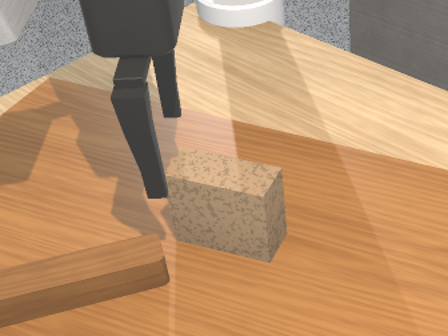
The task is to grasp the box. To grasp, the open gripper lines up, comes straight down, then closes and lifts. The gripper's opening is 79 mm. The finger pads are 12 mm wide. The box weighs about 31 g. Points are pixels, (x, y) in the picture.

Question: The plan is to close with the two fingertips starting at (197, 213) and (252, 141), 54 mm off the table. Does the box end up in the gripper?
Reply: Yes
